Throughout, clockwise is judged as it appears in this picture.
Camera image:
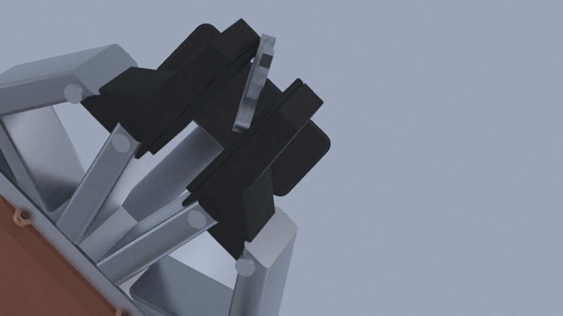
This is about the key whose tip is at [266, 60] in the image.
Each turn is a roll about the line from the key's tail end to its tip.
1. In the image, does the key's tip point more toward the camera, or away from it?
Toward
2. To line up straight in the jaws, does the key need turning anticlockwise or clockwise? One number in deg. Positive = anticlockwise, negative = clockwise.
-29
